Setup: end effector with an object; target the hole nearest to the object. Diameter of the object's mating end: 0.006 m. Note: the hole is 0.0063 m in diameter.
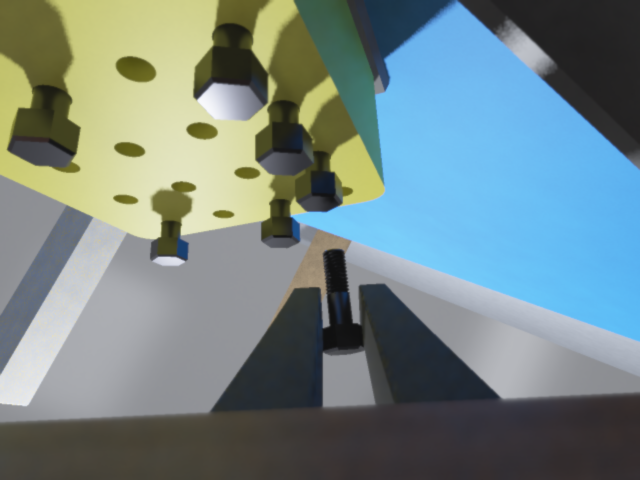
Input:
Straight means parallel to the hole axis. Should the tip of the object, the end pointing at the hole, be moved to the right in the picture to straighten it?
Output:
Yes
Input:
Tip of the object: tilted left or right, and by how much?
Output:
Left by 2.8°
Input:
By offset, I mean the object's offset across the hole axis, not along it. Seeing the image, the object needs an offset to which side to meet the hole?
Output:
The right
